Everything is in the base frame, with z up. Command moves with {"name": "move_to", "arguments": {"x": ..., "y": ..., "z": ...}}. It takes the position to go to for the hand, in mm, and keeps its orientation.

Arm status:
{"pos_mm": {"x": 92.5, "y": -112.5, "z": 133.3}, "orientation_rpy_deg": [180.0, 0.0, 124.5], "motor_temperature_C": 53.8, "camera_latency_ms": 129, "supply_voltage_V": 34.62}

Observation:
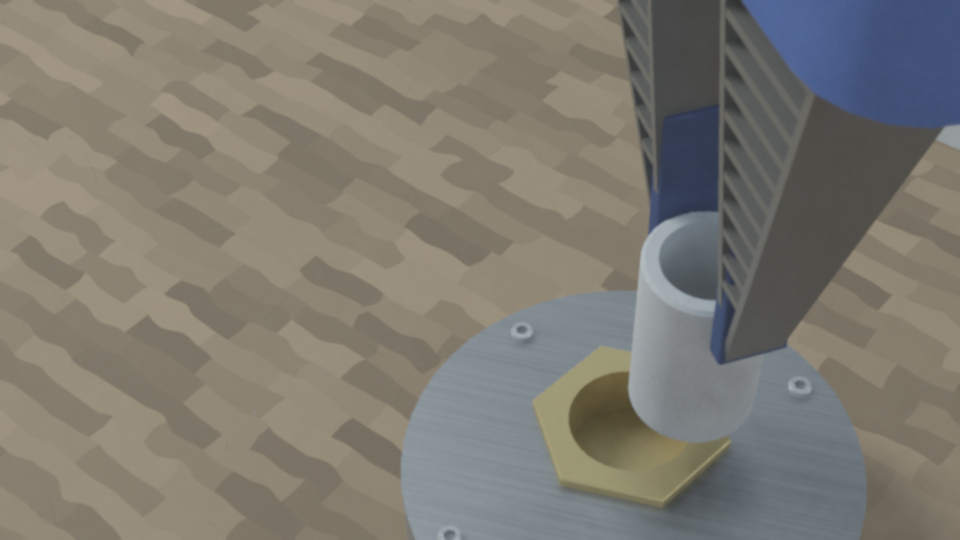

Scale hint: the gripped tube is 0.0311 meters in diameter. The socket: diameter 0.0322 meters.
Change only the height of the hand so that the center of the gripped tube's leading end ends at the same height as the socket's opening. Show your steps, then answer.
Now at {"x": 92.5, "y": -112.5, "z": 133.3}
Move by {"x": 0.0, "y": 0.0, "z": -17.5}
x: 92.5 + 0.0 = 92.5
y: -112.5 + 0.0 = -112.5
z: 133.3 - 17.5 = 115.8
Final answer: {"name": "move_to", "arguments": {"x": 92.5, "y": -112.5, "z": 115.8}}
